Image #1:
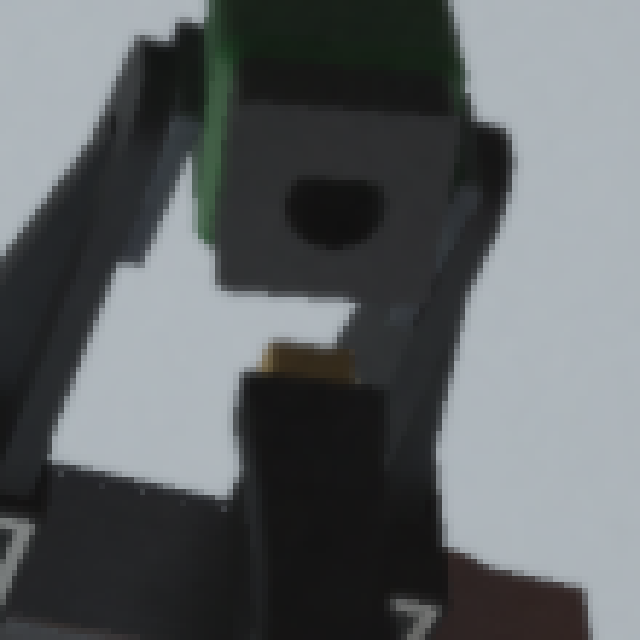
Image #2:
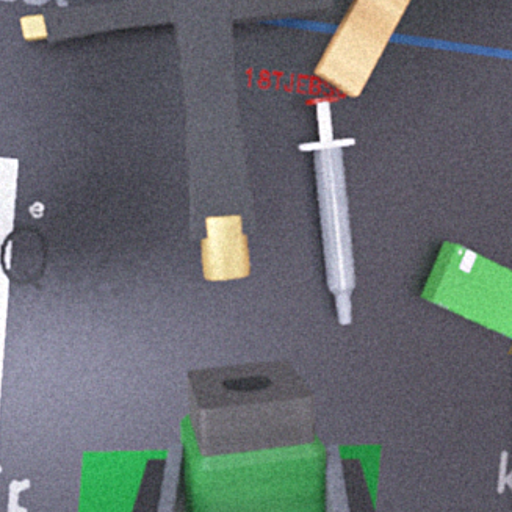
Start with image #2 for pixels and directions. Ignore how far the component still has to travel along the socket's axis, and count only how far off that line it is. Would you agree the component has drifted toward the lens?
Yes
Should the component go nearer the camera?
No
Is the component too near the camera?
Yes
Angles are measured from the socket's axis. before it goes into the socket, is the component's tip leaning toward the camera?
yes
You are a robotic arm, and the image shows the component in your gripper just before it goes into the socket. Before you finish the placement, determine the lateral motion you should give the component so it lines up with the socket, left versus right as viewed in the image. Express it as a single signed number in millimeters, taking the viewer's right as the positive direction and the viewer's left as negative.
+2.4 mm
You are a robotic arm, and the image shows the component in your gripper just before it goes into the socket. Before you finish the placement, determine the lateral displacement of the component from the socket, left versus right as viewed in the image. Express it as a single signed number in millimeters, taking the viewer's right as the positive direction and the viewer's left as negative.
-2.4 mm
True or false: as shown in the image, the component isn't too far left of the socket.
False
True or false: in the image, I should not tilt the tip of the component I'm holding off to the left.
False
